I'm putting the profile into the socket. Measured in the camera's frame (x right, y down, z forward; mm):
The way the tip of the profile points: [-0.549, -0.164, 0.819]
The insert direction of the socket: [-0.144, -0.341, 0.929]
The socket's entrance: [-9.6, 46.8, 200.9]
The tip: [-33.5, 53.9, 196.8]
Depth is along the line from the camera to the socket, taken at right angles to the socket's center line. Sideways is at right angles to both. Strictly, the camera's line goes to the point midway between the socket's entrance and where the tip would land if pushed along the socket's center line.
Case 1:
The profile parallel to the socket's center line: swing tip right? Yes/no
yes
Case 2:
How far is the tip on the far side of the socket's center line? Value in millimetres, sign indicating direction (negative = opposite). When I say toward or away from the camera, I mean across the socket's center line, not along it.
+4.6
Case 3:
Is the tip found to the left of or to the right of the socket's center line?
left
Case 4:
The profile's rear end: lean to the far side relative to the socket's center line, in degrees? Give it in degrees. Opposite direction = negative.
-7
